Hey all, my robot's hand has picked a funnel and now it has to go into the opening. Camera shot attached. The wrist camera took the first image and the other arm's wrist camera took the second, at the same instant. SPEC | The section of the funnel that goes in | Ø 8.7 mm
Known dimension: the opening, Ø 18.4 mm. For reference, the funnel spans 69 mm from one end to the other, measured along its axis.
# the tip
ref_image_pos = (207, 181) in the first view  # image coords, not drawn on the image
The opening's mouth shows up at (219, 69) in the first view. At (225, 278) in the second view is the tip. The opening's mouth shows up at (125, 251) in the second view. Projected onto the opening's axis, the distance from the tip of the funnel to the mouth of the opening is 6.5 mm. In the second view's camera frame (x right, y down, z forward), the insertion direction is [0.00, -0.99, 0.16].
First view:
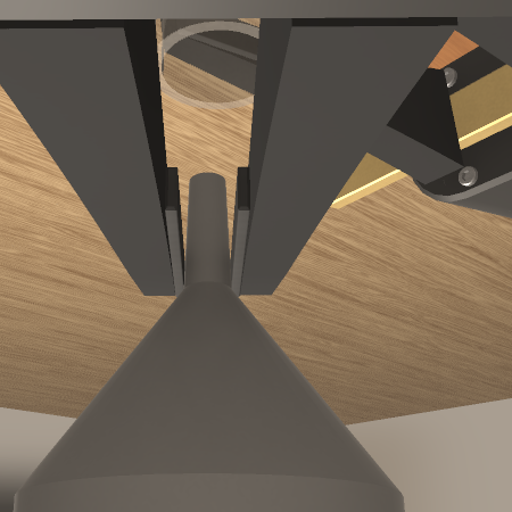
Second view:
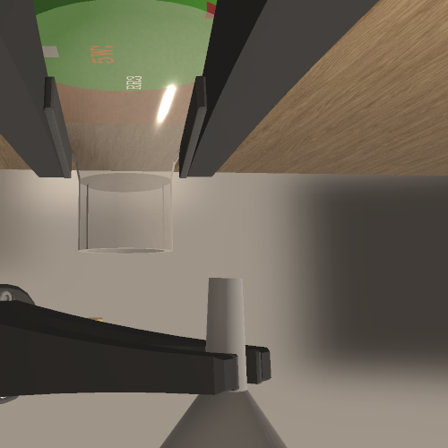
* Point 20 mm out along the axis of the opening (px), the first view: (219, 181)
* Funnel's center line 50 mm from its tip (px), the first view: (208, 445)
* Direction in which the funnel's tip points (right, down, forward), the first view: [0.00, -0.94, 0.33]
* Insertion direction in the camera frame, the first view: [0.00, -0.95, 0.30]
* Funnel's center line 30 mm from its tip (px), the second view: (225, 427)
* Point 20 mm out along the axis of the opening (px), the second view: (125, 338)
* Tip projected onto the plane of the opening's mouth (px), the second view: (224, 246)
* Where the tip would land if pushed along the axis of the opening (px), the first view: (207, 151)

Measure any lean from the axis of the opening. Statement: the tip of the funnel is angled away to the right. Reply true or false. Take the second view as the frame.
true

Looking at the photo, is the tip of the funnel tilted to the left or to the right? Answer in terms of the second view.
To the right.

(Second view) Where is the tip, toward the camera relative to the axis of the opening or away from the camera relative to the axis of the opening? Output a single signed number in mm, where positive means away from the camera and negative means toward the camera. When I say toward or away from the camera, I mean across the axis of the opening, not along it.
-12.2

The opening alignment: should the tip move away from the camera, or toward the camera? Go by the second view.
Away
